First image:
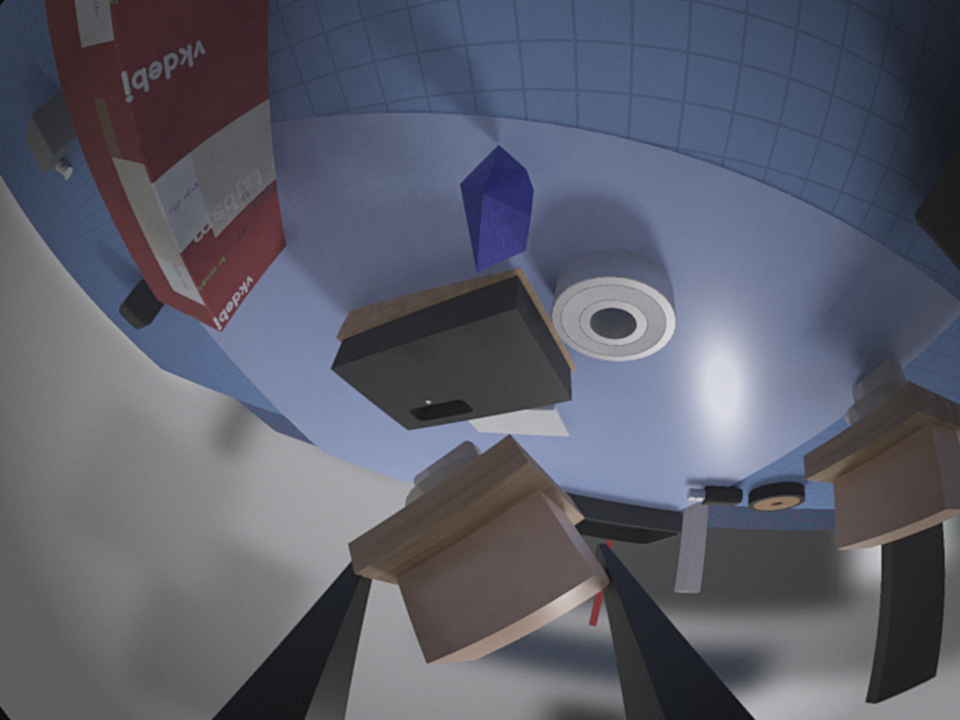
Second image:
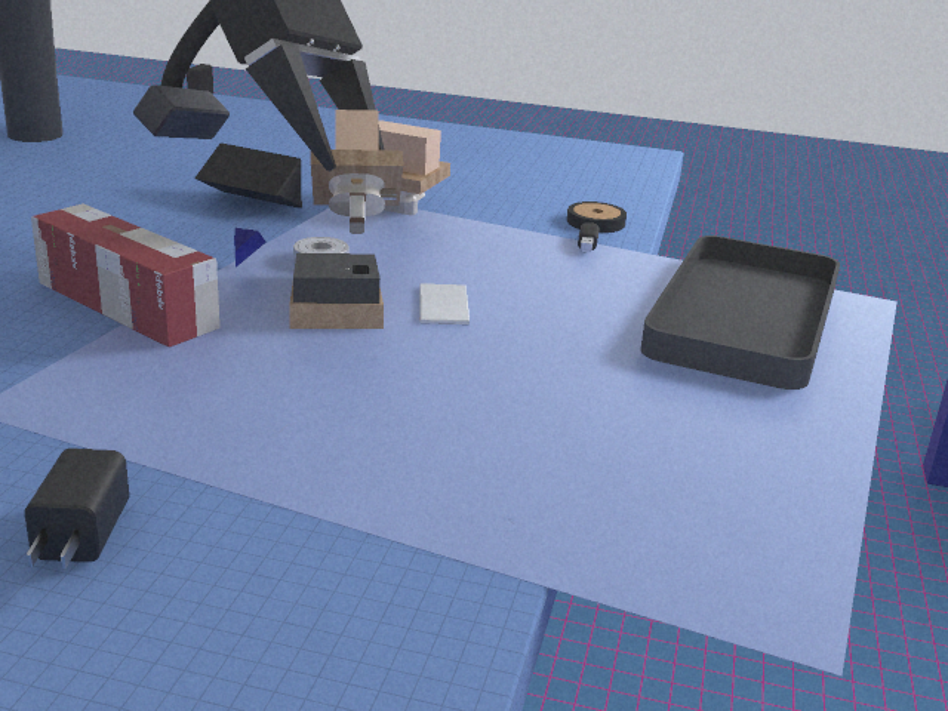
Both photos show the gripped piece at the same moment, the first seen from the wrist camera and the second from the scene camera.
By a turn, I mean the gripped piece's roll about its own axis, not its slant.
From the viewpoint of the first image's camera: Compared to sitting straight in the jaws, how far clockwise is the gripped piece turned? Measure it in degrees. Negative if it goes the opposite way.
-29.9
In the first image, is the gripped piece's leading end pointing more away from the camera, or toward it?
away
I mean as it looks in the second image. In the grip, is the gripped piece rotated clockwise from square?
yes
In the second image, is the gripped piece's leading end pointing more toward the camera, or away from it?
toward
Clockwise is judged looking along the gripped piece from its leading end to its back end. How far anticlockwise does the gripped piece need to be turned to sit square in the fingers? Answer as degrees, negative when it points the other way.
29.9
